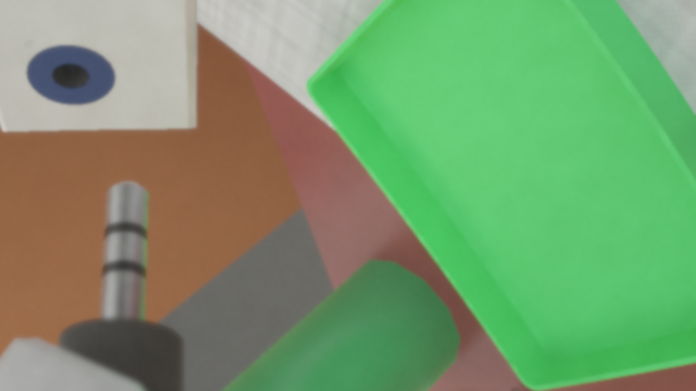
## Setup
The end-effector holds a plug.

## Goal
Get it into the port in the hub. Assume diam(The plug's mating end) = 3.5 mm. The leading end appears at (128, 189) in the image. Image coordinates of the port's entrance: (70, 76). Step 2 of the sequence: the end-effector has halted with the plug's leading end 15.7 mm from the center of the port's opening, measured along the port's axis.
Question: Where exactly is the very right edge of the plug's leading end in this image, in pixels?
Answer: (142, 190)
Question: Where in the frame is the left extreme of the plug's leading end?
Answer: (113, 188)
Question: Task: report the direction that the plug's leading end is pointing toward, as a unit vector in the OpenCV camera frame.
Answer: [-0.01, -0.89, 0.46]
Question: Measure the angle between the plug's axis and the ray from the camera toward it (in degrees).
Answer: 57°
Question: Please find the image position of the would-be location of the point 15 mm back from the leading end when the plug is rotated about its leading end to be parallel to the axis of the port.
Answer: (118, 354)
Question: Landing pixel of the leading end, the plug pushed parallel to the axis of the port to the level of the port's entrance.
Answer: (137, 56)
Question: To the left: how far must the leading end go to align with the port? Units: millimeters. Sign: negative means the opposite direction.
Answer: 6.3
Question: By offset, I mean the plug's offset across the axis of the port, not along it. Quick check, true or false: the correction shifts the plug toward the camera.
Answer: False
